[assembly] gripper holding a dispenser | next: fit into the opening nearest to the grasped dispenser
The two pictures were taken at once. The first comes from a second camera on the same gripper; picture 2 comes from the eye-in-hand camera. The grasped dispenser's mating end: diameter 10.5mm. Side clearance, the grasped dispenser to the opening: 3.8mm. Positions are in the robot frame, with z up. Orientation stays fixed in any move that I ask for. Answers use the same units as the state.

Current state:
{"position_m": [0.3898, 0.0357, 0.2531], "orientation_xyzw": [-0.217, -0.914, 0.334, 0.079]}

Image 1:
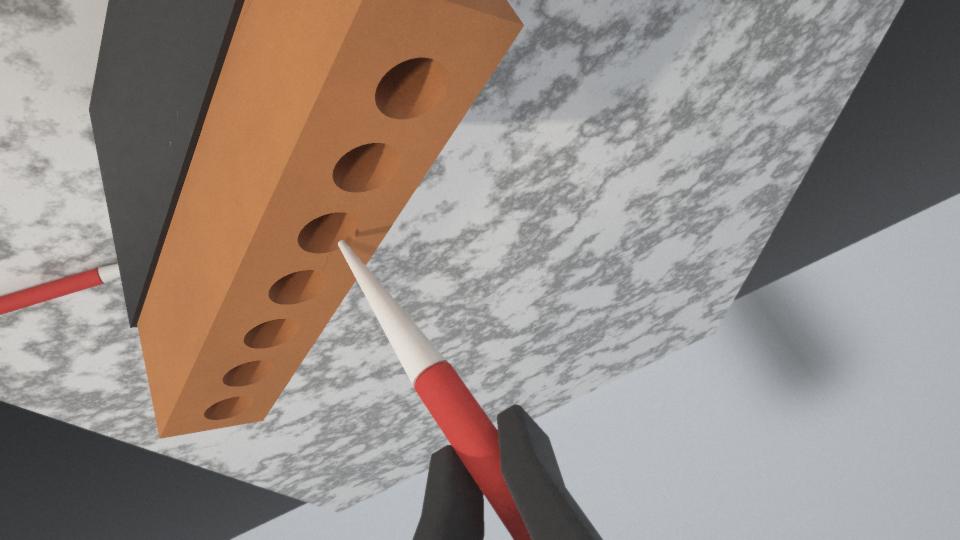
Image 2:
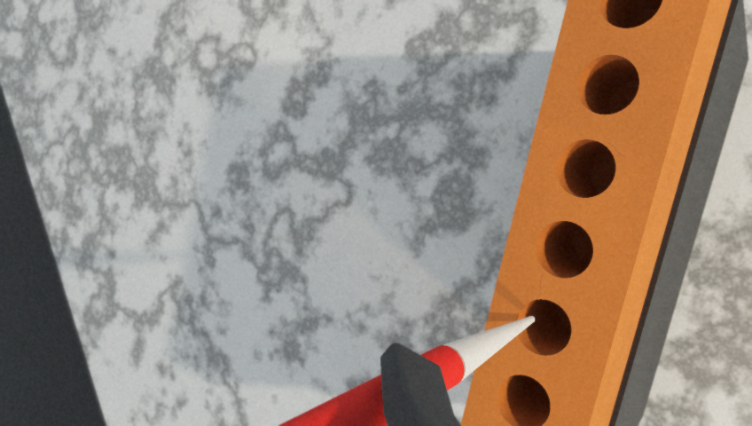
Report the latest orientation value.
[-0.217, -0.914, 0.334, 0.079]
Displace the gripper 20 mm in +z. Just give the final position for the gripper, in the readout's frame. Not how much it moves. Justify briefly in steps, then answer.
Now at [0.3898, 0.0357, 0.2531]
Move by [0.0000, 0.0000, 0.0200]
x: 0.3898 + 0.0000 = 0.3898
y: 0.0357 + 0.0000 = 0.0357
z: 0.2531 + 0.0200 = 0.2731
Answer: [0.3898, 0.0357, 0.2731]
